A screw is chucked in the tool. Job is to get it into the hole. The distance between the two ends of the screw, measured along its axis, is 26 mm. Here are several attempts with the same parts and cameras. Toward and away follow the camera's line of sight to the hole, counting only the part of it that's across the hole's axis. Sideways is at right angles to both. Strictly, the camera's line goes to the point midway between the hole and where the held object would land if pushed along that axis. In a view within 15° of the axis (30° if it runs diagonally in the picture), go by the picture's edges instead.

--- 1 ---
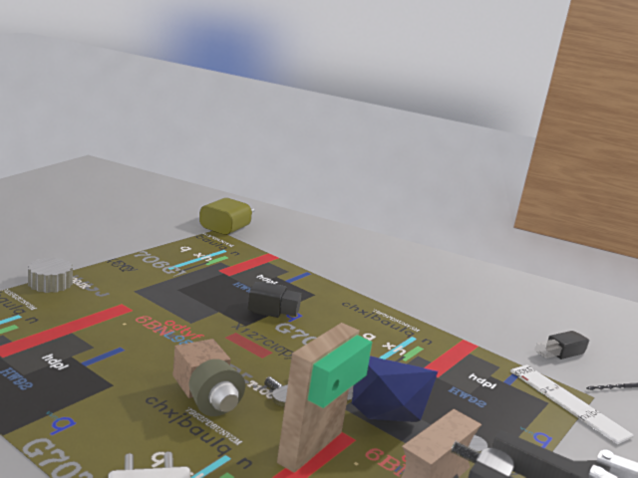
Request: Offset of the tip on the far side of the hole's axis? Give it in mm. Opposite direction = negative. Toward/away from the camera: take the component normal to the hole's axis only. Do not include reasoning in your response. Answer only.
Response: -10.6
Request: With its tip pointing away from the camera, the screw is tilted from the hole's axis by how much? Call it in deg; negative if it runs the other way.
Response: -6
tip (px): [453, 446]
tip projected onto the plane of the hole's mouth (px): [326, 384]

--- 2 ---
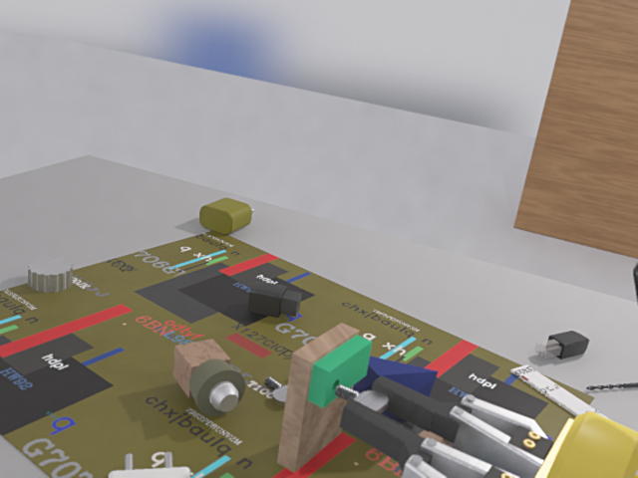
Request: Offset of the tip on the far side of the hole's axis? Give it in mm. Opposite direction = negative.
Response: 1.7
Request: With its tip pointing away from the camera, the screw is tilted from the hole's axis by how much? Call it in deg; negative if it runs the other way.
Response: 4
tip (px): [337, 390]
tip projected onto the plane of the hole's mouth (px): [335, 389]

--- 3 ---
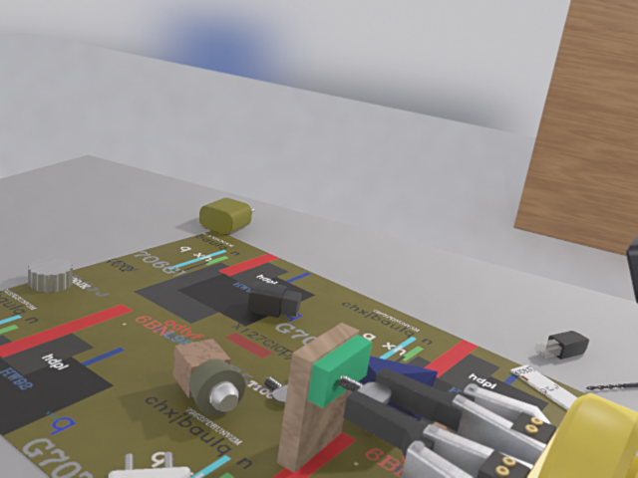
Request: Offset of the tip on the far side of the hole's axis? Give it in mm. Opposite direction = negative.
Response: 3.4
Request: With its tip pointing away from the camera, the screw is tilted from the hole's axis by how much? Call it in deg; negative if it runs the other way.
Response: 0
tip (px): [341, 380]
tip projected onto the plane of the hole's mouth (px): [340, 380]

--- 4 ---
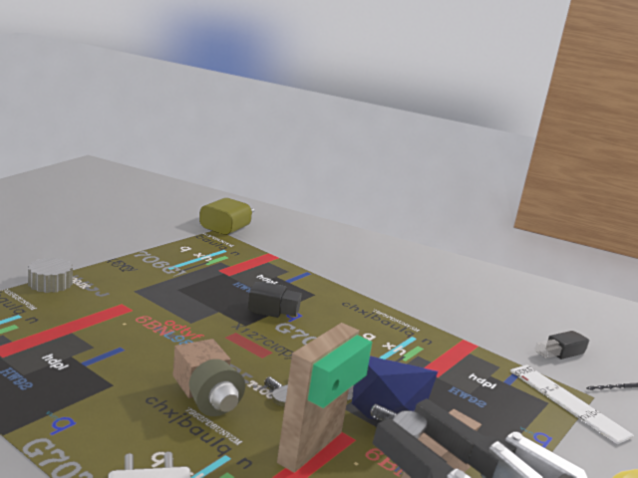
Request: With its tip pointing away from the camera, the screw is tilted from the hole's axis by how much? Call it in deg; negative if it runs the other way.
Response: -1
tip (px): [373, 410]
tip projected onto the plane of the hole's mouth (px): [333, 390]

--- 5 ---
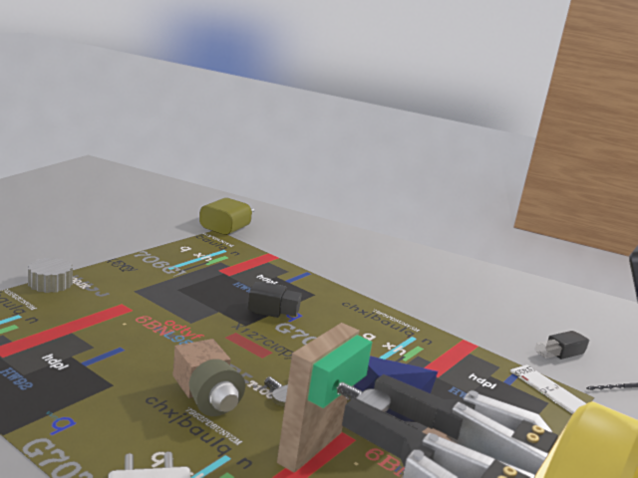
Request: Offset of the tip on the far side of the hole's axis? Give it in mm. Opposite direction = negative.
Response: 0.0
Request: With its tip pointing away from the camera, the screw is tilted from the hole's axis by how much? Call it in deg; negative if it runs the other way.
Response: 0
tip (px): [339, 387]
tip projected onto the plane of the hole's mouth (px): [335, 385]

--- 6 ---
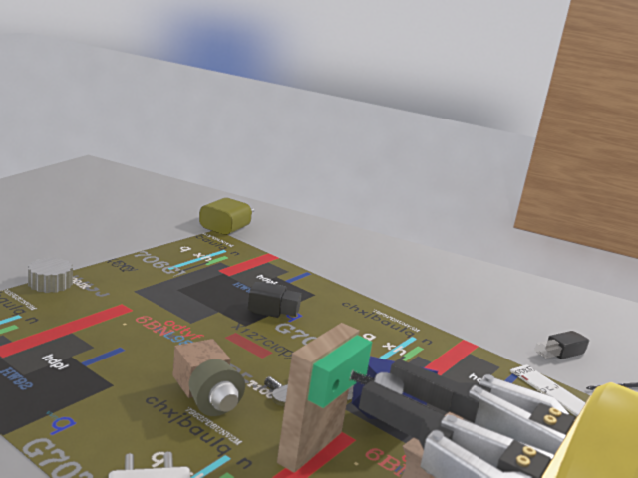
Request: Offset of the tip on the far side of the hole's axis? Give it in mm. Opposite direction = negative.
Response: -6.0
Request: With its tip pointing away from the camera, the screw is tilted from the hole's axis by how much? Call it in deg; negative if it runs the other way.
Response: -21
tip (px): [350, 375]
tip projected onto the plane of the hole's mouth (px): [338, 369]

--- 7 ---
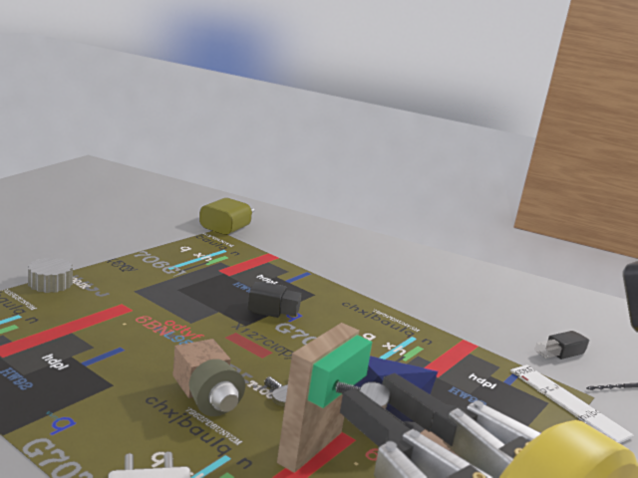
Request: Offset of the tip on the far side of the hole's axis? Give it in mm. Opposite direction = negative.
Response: -0.1
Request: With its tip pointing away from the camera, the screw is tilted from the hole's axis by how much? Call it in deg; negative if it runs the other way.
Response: -15
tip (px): [337, 386]
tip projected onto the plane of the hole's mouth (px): [335, 386]

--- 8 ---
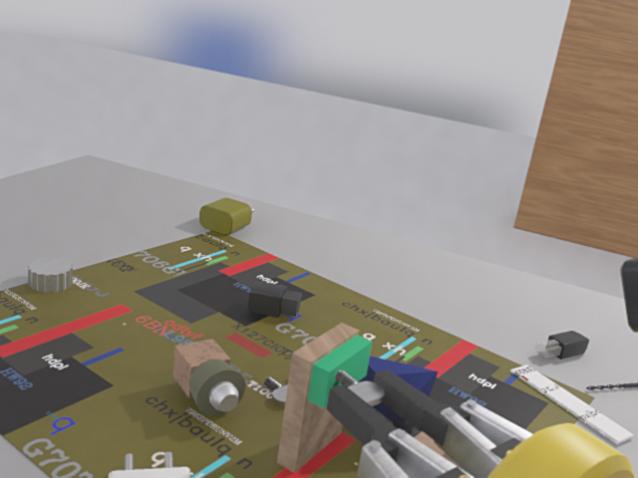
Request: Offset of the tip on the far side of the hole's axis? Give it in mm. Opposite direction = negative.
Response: -3.8
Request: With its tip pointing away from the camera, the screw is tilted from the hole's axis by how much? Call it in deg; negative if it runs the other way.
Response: 14
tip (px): [339, 375]
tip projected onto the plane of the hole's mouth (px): [337, 374]
